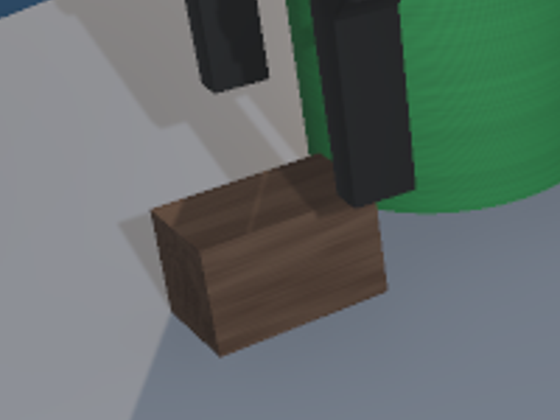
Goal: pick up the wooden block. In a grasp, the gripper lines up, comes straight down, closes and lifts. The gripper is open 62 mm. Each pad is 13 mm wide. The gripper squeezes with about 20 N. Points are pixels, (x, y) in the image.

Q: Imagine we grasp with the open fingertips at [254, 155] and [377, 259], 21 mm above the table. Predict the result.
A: It's held firmly, and lifts cleanly.
